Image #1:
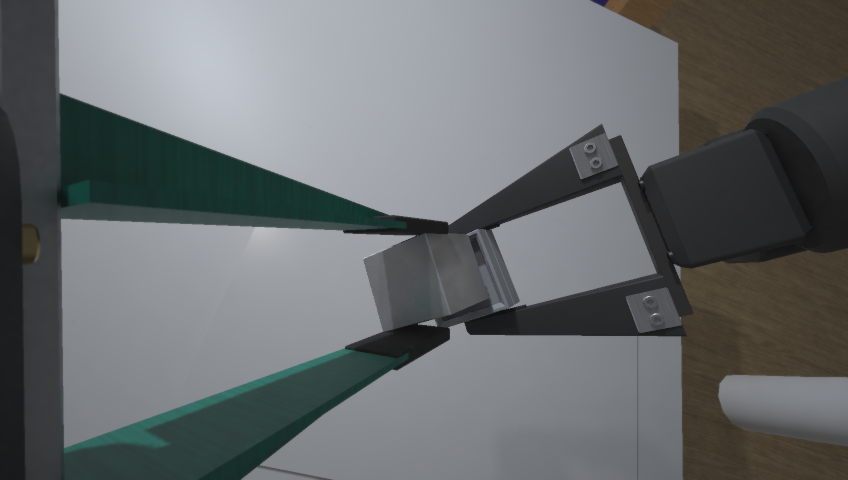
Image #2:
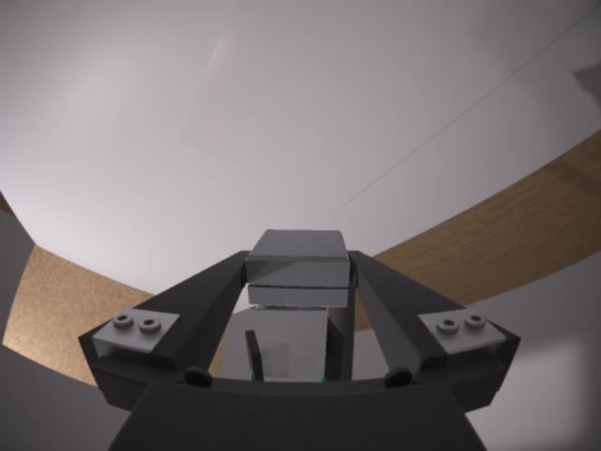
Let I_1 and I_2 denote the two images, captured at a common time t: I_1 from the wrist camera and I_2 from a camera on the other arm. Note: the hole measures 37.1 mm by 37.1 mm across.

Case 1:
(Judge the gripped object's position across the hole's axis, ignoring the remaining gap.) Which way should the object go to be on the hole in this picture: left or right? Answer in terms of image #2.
right
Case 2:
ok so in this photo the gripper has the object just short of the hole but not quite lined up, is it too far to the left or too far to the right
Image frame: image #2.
too far to the left
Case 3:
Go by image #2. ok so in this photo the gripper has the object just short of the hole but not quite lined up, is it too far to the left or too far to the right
too far to the left
